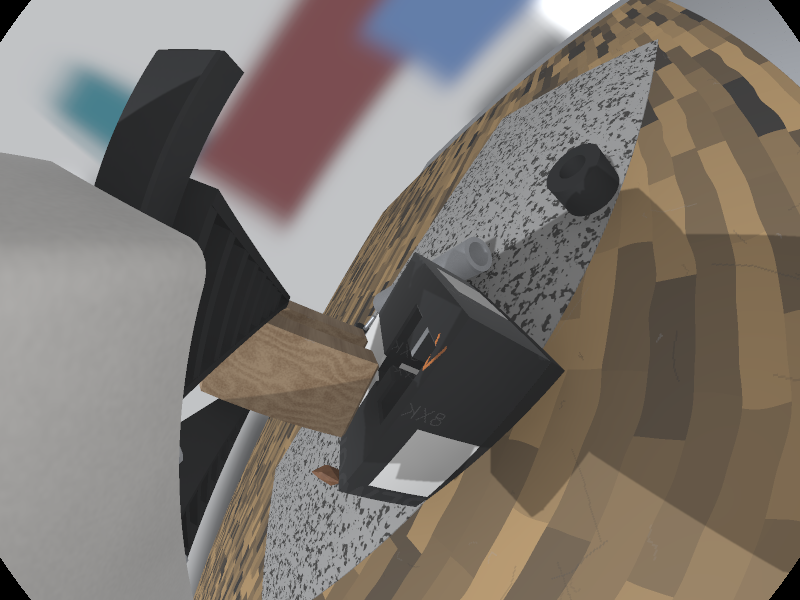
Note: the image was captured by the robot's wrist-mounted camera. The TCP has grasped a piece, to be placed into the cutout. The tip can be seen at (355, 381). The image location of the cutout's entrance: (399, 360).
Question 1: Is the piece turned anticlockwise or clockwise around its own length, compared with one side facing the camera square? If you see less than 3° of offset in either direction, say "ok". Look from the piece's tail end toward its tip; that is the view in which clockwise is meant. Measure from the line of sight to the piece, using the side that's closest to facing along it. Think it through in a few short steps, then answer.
Across its tip, its midline runs from (340, 410) to (371, 348)
Square to the camera, that would run from (344, 417) to (366, 344)
So it's rolled about 26° clockwise
=> clockwise
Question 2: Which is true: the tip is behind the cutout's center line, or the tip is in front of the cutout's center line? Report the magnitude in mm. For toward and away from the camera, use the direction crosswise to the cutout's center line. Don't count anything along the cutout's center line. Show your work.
Tip at (355, 381), cutout at (399, 360)
Gap along the axis ≈ 9.0 mm
Pushed straight in, it lands at (375, 389)
Its miss has a component of 11.3 px away from the viewer
Scale that way ≈ 0.89 px/mm
Offset = 11.3 / 0.89 = 12.7 mm
=> 12.7 mm behind
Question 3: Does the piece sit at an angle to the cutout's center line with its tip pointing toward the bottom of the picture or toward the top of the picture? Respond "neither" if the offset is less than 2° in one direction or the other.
up
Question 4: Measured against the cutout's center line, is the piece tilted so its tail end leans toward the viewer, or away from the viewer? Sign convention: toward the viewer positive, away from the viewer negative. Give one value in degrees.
4
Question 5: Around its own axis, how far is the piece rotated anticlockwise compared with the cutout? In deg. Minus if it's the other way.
9
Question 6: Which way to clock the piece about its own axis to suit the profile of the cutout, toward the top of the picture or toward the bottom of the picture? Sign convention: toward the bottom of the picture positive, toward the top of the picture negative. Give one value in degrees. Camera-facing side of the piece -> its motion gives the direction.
9
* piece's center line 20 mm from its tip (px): (306, 364)
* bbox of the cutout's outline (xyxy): [376, 309, 433, 414]
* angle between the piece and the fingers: 73°
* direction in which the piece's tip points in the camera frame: [0.86, 0.38, 0.35]
